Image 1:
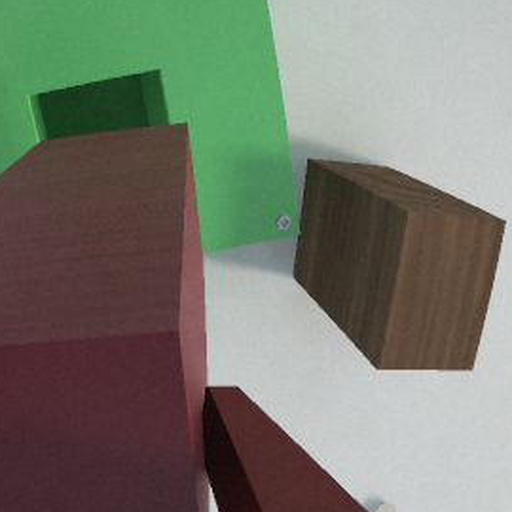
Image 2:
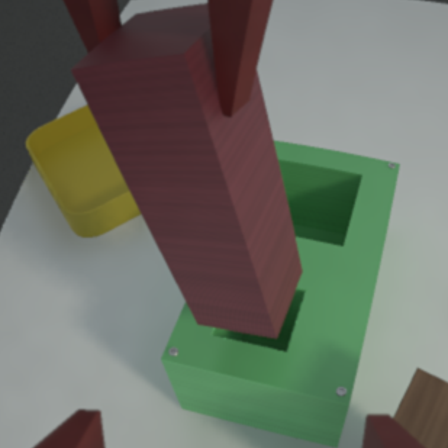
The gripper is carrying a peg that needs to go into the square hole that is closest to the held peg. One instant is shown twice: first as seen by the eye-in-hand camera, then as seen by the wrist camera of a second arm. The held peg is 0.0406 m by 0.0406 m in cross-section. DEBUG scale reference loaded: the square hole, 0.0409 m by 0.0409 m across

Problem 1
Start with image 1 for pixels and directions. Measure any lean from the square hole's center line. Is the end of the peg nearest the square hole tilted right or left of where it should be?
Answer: right

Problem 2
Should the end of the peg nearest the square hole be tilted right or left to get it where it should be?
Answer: left

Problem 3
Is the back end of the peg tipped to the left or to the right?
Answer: left

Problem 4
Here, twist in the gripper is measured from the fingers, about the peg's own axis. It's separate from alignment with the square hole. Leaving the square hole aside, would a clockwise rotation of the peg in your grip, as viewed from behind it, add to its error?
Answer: No

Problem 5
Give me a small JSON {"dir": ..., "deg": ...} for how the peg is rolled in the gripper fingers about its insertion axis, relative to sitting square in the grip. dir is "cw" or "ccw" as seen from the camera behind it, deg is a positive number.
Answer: {"dir": "ccw", "deg": 11}

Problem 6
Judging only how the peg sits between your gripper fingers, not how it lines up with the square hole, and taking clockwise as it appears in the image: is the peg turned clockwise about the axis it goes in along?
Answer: No

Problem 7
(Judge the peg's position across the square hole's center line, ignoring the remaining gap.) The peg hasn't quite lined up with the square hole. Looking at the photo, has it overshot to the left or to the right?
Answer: It has overshot to the right.

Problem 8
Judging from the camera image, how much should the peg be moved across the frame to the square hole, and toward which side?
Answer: 2.8 mm toward the left

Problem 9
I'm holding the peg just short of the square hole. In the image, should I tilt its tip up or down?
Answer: Down

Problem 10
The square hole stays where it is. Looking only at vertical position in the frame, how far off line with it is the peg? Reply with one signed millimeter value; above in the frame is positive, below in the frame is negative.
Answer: -12.0 mm

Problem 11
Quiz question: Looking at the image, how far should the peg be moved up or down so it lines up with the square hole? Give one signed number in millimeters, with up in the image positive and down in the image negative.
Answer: +12.0 mm

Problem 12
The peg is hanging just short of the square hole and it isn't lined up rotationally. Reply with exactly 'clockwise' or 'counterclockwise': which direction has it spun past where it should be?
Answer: clockwise

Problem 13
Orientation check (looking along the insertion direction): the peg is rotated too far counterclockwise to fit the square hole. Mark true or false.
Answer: False

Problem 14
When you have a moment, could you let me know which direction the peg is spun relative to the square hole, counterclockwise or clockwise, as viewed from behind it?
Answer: Clockwise
